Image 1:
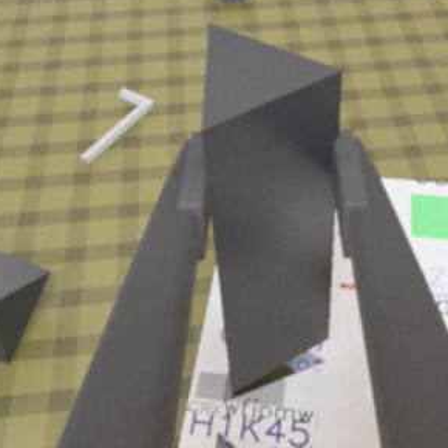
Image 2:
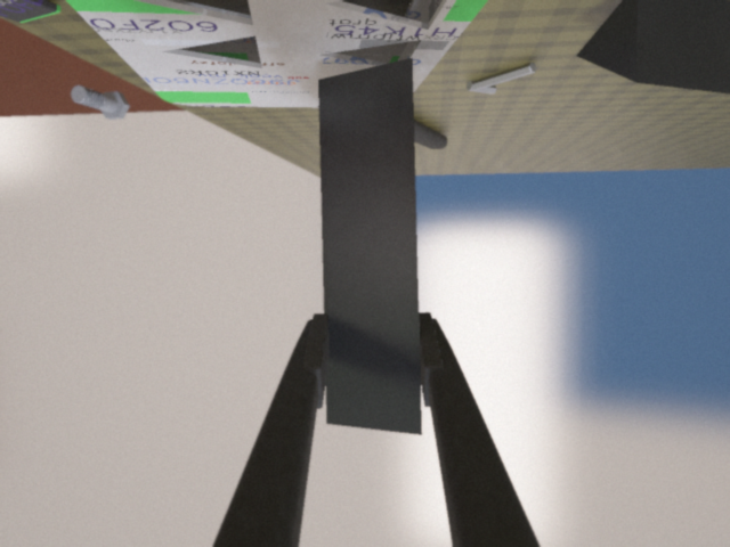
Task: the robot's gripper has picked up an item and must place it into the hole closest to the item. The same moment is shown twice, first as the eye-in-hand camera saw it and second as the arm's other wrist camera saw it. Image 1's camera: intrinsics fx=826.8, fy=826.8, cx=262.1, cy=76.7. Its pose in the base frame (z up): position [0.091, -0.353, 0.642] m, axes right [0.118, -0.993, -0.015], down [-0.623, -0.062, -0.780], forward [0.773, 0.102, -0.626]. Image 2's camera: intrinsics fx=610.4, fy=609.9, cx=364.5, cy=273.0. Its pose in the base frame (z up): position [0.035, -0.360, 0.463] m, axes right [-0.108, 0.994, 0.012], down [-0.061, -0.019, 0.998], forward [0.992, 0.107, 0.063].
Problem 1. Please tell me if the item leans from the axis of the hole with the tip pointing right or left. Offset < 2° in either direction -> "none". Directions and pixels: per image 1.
none
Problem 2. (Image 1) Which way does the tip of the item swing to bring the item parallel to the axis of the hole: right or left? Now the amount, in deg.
Left, 1°
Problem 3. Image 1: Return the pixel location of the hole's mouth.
[263, 354]
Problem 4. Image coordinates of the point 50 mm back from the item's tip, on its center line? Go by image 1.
[260, 248]
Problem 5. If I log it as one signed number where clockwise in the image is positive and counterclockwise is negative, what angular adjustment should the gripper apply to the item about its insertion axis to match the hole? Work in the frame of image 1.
7°
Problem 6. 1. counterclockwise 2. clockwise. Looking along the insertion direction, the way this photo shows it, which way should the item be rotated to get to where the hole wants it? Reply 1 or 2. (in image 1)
2
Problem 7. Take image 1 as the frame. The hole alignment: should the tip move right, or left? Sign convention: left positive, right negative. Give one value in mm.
+0.7
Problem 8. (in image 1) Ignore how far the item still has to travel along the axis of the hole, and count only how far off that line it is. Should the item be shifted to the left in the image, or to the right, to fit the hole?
It should be shifted to the left.
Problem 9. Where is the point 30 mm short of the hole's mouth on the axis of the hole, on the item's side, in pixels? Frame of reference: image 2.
[381, 145]
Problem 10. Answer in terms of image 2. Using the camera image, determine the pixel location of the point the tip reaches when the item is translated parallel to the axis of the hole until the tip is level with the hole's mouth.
[378, 56]
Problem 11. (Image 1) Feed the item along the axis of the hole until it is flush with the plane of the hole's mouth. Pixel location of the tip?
[265, 352]
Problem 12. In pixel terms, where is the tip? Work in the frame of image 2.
[378, 77]
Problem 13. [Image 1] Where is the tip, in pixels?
[264, 339]
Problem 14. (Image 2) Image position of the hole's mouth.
[380, 56]
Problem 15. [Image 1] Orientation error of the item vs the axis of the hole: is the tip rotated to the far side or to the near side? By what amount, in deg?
Far side, 4°
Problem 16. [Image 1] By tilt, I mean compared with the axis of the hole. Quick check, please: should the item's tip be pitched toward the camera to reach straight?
Yes
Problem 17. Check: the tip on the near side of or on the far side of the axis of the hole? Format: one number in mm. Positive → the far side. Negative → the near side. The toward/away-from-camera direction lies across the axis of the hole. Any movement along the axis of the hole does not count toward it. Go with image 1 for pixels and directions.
+1.0
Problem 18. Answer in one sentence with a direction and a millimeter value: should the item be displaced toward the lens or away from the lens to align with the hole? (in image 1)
It should be displaced 1.0 mm toward the lens.
